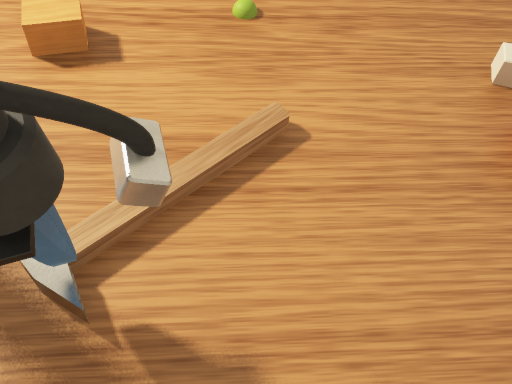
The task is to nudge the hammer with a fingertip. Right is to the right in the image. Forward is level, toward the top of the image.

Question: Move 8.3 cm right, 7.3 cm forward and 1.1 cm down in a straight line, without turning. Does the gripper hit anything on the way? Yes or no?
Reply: No
